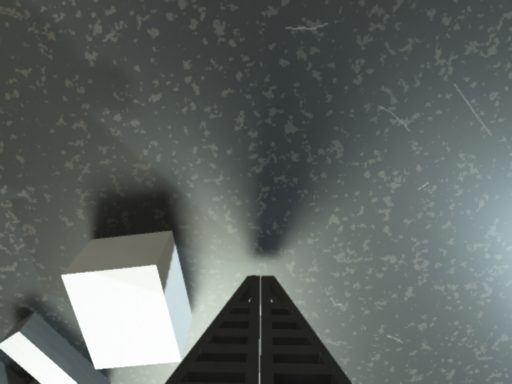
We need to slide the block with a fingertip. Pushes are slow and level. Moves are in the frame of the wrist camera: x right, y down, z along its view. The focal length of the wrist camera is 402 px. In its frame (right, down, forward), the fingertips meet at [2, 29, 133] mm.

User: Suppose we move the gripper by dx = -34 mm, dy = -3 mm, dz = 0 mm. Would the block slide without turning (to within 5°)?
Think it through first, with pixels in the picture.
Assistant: The push goes from [260, 280] to [159, 272].
In the picture, it goes mostly left.
The center of mass is at [134, 298]. Projected to the push's height, it's at [137, 291].
The push's line passes above the center of mass.
Pushing left, above the center of mass, turns it counterclockwise.
Answer: No
